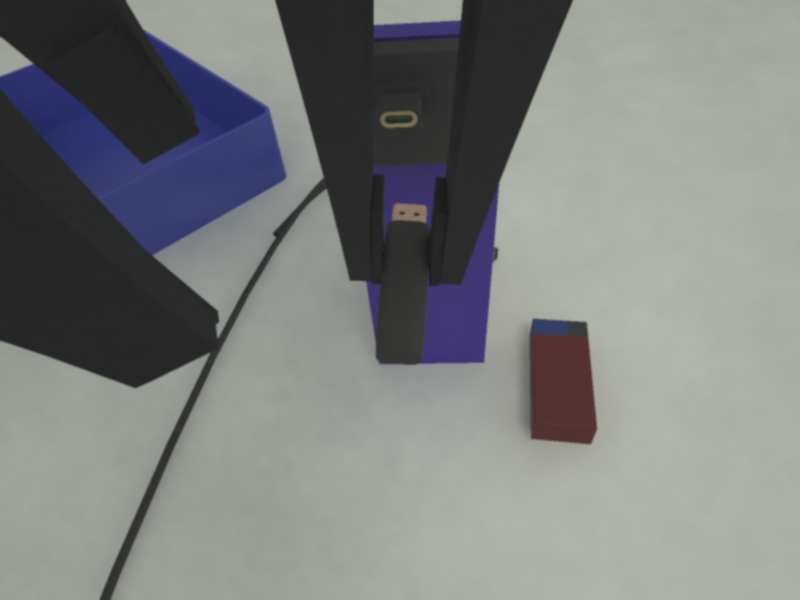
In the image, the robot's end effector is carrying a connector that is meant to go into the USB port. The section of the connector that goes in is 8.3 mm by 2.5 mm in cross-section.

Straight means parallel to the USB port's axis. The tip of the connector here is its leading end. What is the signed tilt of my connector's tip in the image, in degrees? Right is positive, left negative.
2°
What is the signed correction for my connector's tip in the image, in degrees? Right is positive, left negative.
-2°
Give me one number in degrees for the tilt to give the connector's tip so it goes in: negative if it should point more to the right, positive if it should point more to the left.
+2°
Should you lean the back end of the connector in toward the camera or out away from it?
toward
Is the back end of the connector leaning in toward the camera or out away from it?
away
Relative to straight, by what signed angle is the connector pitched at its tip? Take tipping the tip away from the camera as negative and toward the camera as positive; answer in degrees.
+8°
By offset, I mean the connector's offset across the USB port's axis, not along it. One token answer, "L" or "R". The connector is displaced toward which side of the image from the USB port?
R
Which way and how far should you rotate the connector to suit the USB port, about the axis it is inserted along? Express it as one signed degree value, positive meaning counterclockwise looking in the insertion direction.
+5°
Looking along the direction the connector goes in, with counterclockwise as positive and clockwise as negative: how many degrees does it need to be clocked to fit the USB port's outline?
5°
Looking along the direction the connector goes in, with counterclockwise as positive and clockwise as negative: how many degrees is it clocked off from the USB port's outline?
-5°
